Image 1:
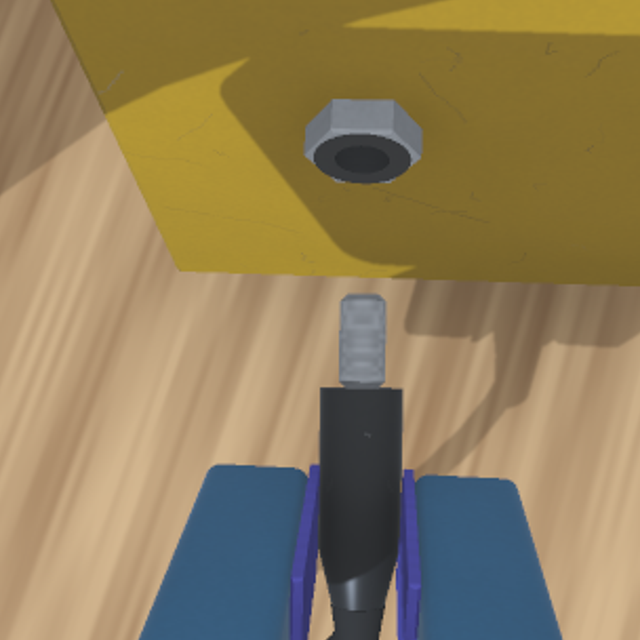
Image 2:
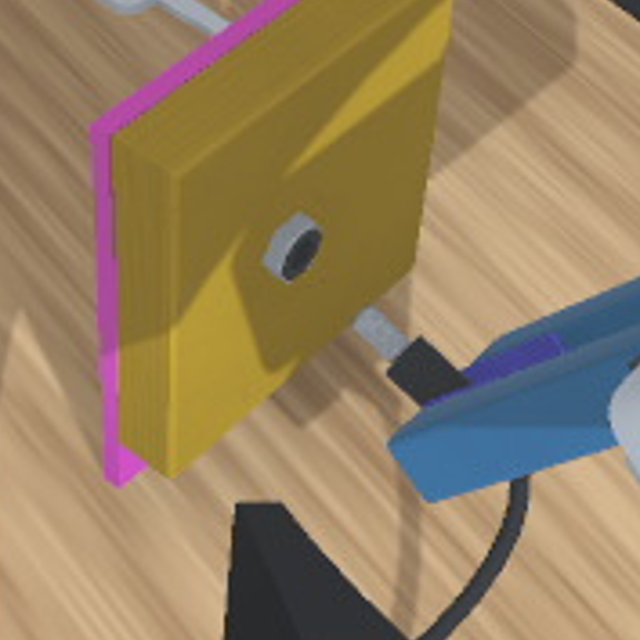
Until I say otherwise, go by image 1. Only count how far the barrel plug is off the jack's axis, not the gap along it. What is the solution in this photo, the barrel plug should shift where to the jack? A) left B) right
A
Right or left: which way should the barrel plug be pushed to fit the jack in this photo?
It should be pushed to the left.
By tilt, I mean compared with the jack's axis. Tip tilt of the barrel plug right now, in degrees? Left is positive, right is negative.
+2°
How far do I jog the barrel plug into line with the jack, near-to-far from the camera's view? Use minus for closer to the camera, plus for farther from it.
-6.7 mm
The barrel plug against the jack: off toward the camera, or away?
away
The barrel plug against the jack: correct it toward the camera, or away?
toward the camera
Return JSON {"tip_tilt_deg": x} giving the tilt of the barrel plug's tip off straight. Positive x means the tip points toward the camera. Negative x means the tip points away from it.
{"tip_tilt_deg": 18}
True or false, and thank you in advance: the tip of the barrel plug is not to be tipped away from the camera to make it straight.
False
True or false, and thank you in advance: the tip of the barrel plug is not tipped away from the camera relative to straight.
True
